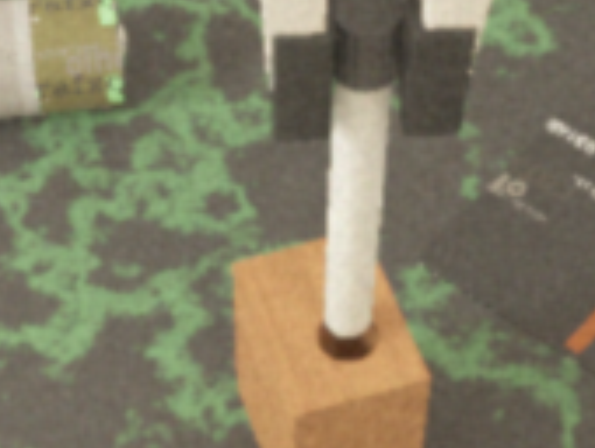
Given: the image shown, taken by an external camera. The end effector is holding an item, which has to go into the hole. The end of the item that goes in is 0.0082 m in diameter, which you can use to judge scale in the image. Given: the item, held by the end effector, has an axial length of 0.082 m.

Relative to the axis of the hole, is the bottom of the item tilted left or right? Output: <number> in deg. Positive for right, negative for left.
-0.5

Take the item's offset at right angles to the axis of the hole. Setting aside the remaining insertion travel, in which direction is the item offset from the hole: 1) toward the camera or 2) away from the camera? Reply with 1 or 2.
2

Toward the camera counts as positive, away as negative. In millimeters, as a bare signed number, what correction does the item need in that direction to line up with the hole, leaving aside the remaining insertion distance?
2

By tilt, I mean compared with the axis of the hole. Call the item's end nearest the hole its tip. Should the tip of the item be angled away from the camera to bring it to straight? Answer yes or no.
no

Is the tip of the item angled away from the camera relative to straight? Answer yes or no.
yes
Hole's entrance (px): (347, 336)
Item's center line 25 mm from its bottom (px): (353, 239)
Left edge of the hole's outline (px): (316, 335)
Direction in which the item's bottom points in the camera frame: [0.08, 0.49, 0.87]
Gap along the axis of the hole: 3 mm
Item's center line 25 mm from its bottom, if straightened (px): (352, 232)
